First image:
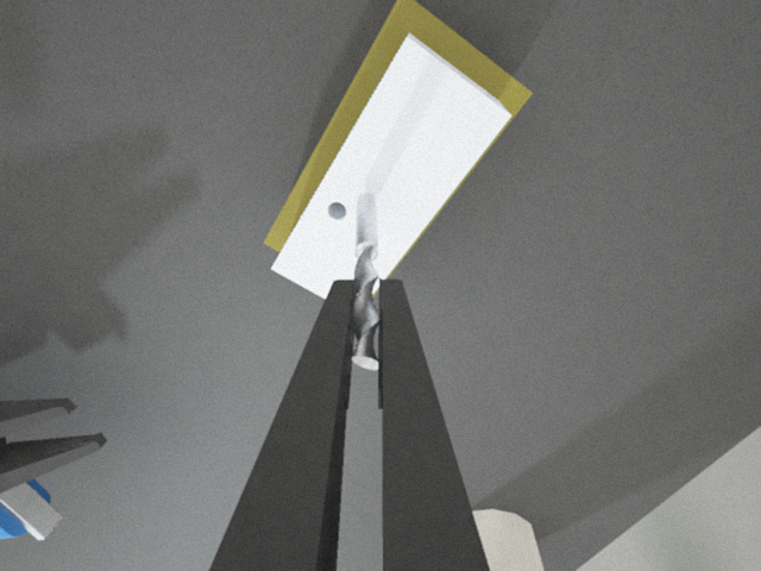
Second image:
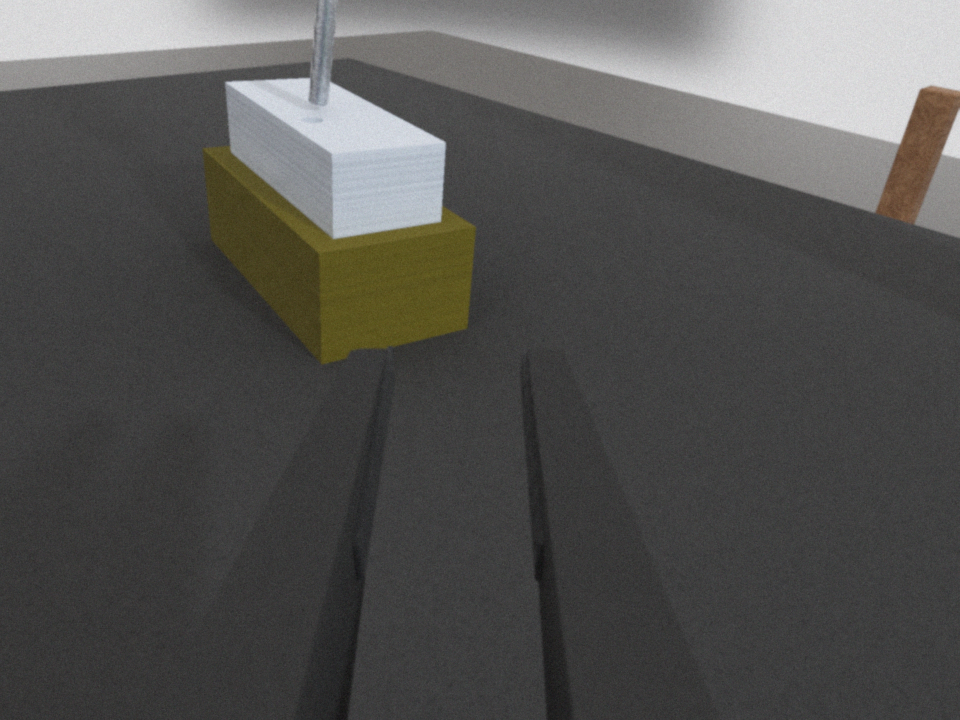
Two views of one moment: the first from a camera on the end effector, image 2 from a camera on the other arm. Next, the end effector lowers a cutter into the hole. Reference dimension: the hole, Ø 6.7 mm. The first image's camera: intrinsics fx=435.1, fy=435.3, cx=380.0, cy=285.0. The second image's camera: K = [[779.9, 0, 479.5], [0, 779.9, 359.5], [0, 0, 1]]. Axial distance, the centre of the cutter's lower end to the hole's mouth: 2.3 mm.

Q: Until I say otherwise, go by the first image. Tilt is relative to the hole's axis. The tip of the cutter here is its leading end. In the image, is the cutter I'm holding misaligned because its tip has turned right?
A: No
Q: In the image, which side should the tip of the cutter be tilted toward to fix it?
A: Right
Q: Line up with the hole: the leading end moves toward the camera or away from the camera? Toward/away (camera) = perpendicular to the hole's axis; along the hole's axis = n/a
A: Away
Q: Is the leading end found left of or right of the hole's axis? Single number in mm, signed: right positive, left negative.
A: 8.2
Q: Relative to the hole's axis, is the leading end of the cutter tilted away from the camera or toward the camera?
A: Toward
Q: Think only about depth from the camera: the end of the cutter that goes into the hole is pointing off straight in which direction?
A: Toward the camera
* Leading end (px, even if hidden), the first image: [366, 200]
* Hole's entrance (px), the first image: [337, 211]
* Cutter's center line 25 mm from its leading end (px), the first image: [366, 239]
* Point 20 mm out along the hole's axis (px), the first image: [326, 236]
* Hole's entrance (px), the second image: [312, 120]
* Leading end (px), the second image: [318, 103]
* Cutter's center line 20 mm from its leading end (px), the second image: [323, 38]
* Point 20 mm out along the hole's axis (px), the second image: [310, 52]
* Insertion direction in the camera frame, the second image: [-0.08, 0.85, 0.51]
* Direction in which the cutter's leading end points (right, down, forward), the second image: [-0.18, 0.87, 0.45]
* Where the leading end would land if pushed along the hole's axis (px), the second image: [318, 111]
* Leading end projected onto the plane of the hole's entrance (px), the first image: [367, 198]
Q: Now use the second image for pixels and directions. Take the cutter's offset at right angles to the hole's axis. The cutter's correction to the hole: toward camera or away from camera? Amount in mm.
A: Toward camera, 11.3 mm.
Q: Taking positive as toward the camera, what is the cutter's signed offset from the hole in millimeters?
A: -11.3 mm
